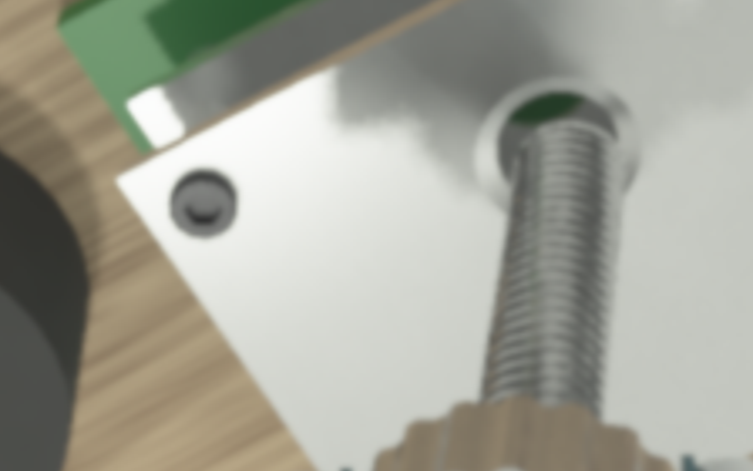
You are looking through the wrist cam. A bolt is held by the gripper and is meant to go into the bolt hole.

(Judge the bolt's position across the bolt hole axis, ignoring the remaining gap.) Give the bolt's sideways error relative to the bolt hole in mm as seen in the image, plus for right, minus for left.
+1 mm
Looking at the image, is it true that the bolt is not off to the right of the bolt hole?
No
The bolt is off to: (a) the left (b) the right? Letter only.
b
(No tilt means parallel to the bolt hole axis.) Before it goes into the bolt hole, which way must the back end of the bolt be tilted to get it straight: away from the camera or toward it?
The back end must be tilted 7° toward the camera.
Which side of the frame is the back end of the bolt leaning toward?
Left
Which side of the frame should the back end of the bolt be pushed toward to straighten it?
Right
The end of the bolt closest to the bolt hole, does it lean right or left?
It leans right.
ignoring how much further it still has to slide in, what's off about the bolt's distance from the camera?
it's too close
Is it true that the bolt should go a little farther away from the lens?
Yes
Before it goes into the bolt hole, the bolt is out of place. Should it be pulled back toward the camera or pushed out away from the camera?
Pushed out
